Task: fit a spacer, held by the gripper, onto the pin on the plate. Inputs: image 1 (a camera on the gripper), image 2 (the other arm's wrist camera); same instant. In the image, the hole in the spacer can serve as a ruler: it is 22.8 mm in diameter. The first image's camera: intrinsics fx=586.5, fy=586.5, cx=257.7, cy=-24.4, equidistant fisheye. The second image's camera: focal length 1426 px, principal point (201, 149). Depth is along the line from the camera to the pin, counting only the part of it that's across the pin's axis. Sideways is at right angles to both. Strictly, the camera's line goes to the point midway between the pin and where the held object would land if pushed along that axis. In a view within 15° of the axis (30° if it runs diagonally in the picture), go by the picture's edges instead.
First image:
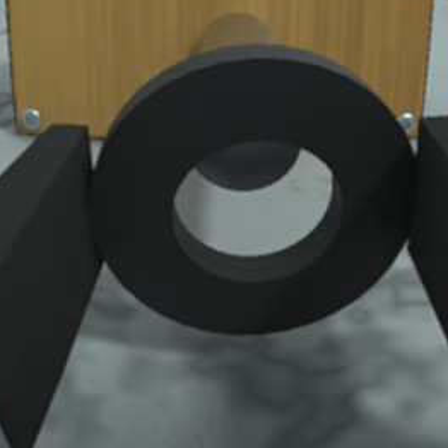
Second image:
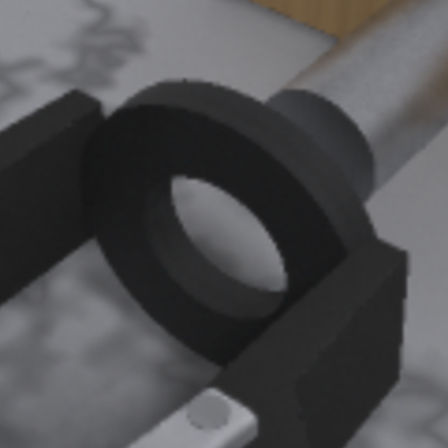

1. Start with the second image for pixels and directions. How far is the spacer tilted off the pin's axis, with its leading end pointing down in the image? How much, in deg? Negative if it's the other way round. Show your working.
Leading end at (240, 222)
10 mm back along its center line: (197, 265)
If it were straight, that would be at (194, 262)
The difference has a component of 4.1 px down in the image
At about 7.66 px/mm, that's 4.1 / 7.66 = 0.5 mm
Its tail end leans asin(0.5 / 10) = 3° that way, so its leading end points up in the image
Final answer: -3

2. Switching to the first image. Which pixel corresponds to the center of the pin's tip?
(243, 140)

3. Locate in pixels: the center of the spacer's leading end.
(253, 192)

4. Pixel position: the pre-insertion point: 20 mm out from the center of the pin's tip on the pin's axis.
(247, 198)

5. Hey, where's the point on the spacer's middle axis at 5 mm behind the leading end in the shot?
(257, 210)

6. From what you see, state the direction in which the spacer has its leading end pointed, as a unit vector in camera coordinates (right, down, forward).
[-0.11, -0.16, 0.98]

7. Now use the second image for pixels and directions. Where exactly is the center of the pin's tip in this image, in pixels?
(315, 151)

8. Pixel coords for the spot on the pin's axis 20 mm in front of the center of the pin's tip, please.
(231, 225)

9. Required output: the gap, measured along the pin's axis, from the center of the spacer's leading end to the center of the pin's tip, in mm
19.2 mm

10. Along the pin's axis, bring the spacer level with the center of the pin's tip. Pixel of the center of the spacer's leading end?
(320, 151)

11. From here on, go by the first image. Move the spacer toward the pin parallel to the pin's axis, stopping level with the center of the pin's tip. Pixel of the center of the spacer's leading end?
(248, 138)
